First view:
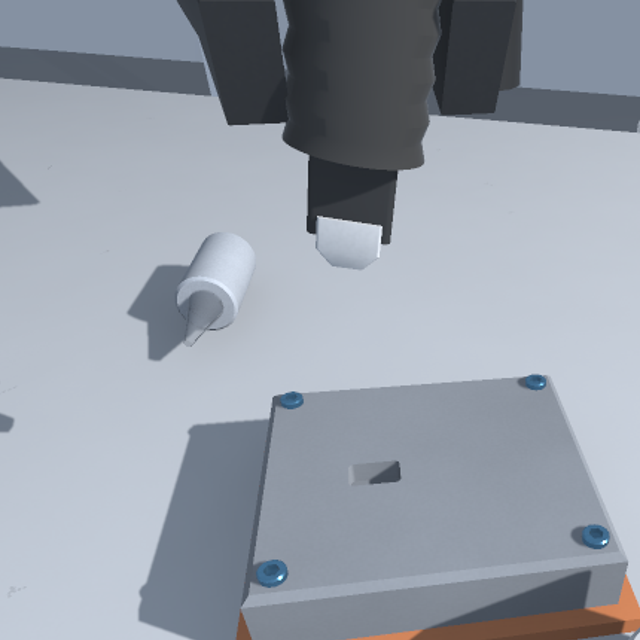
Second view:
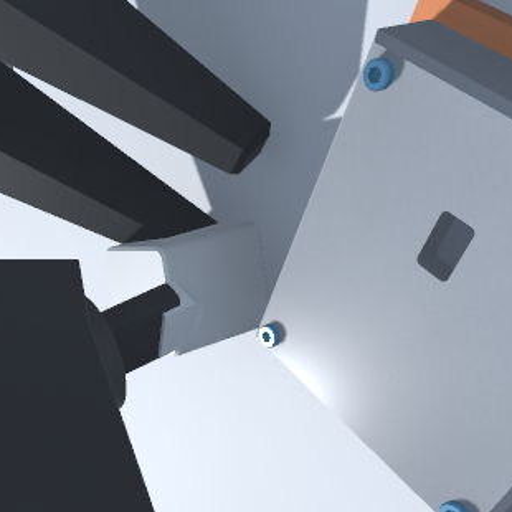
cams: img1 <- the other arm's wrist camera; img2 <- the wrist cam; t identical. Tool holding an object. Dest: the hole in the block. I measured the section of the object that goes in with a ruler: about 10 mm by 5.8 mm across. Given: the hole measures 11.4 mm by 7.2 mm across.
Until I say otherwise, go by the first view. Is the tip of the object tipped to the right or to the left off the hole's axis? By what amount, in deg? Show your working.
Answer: Tip at [347, 264]
30 mm back along its center line: [361, 61]
If it were straight, that would be at [321, 57]
The difference has a component of 39.4 px to the right
At about 7.39 px/mm, that's 39.4 / 7.39 = 5.3 mm
Its tail end leans asin(5.3 / 30) = 10° that way, so its tip points to the left
Answer: Left, 10°
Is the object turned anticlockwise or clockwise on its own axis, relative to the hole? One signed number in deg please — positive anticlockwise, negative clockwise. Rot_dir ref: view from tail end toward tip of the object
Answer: -2
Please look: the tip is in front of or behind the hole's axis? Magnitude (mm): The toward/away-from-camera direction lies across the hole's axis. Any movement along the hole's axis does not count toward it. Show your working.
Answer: The first view: tip at [347, 264], hole at [374, 473]
The second view: tip at [196, 305], hole at [444, 247]
Let g be the gap along the axis, d the offset away from the first view's camera, and s the offset to the right in the first view
s ≈ -0.2 mm
In the first view it looks 35.1 mm out along the axis: 0.75 g + 0.67 d = 35.1
In the second view it looks 34.2 mm out along the axis: 0.63 g - 0.52 d + 0.58 s = 34.2
Solving: g = 50.8 mm, d = -4.5 mm
Answer: In front, 4.5 mm
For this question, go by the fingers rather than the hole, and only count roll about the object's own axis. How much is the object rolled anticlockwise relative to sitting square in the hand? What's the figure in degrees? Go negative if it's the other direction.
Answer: -11
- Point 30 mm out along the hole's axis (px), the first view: [360, 358]
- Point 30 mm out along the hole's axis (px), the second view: [317, 289]
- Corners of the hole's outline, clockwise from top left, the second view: [444, 208], [477, 231], [445, 284], [414, 261]
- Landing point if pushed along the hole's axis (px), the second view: [424, 232]
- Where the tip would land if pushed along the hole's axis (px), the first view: [375, 486]
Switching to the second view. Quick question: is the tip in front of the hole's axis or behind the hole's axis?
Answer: Behind
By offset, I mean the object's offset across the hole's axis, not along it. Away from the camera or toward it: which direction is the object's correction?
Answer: Toward the camera.
